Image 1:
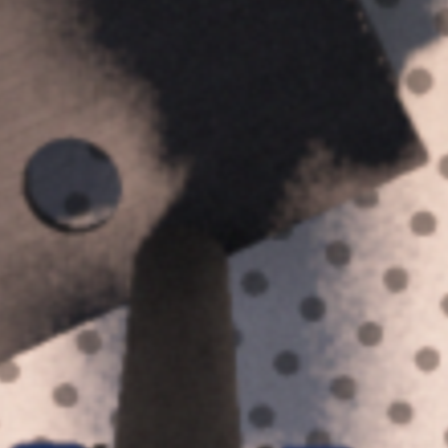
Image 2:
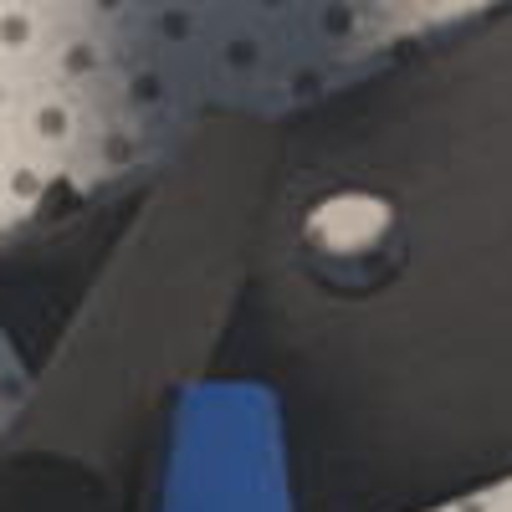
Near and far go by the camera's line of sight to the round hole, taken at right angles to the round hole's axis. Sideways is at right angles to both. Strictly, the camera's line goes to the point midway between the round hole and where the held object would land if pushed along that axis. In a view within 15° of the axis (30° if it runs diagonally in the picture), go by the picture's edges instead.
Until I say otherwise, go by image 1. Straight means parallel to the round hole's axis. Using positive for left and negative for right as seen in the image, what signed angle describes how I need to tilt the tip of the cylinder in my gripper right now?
-6°
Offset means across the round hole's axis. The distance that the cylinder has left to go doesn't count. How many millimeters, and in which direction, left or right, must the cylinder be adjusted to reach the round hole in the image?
15.4 mm, left
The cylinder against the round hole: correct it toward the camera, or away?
toward the camera
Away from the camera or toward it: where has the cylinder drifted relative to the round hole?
Away from it
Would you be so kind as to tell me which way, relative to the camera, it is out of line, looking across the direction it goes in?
Away from the camera
